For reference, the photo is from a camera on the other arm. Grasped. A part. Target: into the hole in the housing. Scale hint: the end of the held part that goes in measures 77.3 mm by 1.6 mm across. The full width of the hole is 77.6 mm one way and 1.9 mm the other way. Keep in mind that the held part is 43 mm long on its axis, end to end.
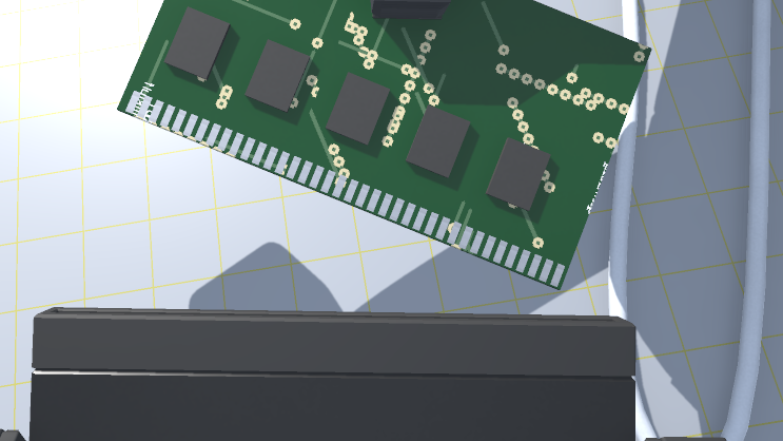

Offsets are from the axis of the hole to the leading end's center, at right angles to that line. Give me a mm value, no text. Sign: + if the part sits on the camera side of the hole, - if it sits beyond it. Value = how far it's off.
-13.8
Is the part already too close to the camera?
No
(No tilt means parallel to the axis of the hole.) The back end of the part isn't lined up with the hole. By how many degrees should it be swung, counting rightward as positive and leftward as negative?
-21.1°
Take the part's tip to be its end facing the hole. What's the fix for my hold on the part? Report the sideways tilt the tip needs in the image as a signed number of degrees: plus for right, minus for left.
21.1°
